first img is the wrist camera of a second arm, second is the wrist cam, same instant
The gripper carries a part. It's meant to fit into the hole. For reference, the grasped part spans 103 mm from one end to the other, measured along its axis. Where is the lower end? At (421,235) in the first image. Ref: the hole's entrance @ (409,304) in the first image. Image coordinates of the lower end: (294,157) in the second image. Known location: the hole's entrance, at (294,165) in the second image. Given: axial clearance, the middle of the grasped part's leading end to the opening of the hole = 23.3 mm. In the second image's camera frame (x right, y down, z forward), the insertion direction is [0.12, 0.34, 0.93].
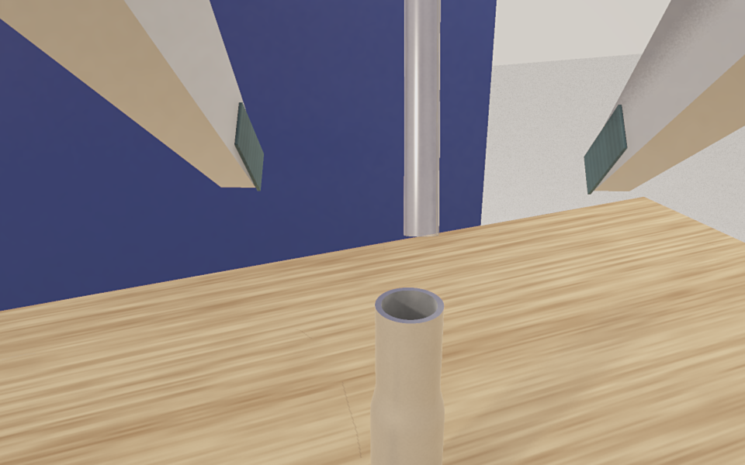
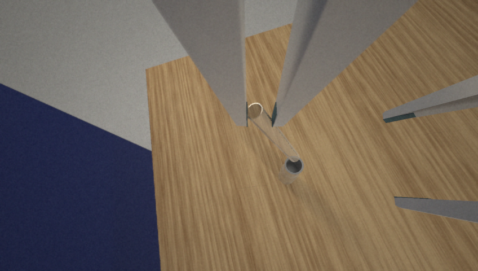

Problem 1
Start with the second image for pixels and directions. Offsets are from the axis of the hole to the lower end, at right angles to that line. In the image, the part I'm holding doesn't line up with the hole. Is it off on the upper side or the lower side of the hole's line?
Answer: upper

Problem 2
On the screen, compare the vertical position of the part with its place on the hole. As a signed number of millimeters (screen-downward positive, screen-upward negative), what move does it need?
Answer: +4 mm
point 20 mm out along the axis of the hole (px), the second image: (296,161)

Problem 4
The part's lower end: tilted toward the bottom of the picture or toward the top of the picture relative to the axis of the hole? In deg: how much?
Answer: down, 2.4°
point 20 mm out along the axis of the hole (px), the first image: (410,248)
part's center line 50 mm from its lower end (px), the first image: (422,71)
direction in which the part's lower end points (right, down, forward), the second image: [0.46, 0.35, 0.82]
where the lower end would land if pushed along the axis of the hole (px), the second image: (291,161)

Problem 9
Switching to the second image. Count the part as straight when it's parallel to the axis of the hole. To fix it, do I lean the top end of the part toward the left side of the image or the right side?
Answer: Right side

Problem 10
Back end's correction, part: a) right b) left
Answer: a
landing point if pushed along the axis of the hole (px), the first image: (419,300)
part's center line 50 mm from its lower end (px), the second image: (280,141)

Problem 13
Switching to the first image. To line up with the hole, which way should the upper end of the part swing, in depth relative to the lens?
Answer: Toward the lens

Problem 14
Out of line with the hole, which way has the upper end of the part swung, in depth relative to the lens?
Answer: Away from the lens
